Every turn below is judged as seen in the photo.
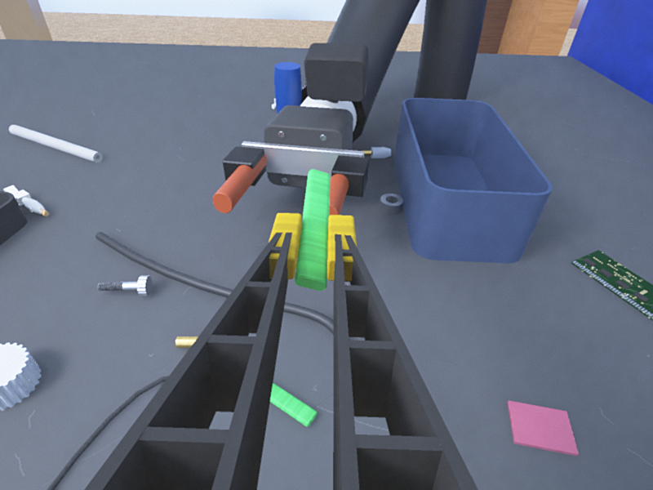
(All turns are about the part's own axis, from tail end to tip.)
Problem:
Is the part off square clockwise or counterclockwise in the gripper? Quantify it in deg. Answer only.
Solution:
15.0° clockwise

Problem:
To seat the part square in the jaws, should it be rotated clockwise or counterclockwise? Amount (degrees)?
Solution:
15.0° counterclockwise
